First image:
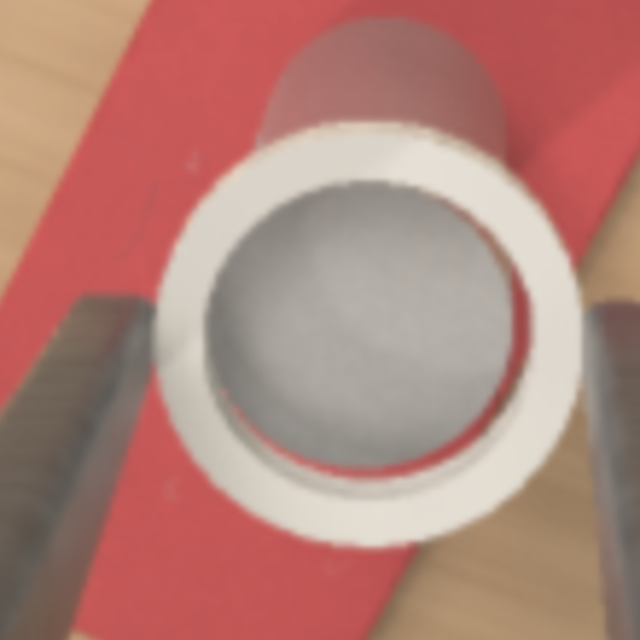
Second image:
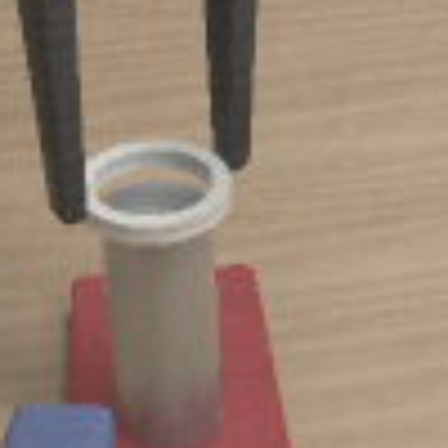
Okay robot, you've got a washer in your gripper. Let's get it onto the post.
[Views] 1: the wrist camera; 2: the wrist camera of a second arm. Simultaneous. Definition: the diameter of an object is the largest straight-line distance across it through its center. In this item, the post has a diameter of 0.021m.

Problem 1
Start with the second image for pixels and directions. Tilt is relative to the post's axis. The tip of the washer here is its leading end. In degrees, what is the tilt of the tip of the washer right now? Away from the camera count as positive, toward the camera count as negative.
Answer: +4°
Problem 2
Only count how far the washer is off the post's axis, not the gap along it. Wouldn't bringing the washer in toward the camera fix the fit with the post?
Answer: No
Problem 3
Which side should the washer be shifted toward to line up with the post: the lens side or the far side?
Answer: the far side
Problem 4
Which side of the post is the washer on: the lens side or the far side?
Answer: the lens side
